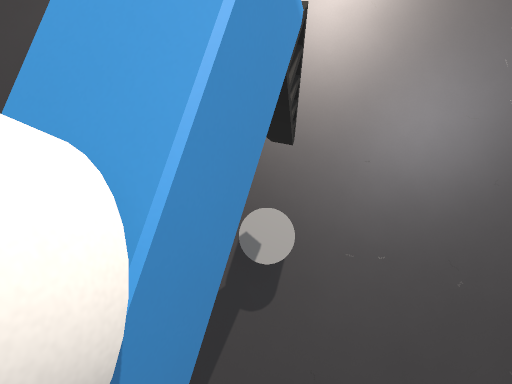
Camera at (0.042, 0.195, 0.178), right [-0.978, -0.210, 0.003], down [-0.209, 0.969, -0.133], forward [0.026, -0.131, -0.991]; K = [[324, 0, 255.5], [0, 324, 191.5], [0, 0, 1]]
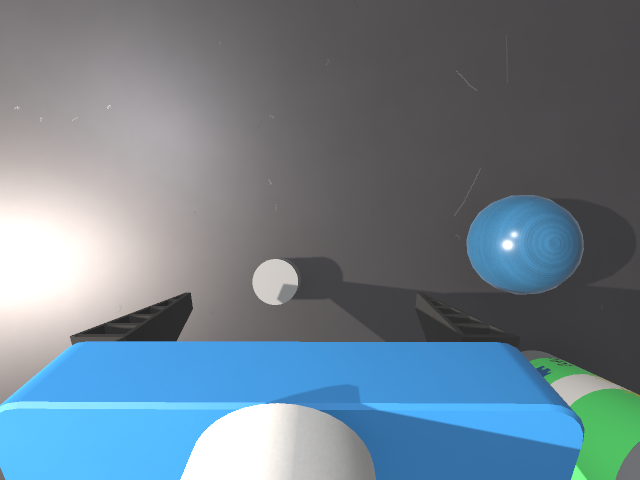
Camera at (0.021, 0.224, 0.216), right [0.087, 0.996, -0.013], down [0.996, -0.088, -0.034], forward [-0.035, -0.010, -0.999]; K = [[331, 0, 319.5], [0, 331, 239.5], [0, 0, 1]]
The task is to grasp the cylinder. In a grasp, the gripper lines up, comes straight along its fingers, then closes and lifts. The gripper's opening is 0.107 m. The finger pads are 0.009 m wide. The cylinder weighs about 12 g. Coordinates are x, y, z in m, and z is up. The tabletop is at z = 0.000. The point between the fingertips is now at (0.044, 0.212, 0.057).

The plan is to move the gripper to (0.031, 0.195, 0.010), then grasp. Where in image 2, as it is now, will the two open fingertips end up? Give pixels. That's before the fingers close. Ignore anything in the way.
(193, 271) and (364, 271)

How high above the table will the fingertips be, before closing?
0.010 m

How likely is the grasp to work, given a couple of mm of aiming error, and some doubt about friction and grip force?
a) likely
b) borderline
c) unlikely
a
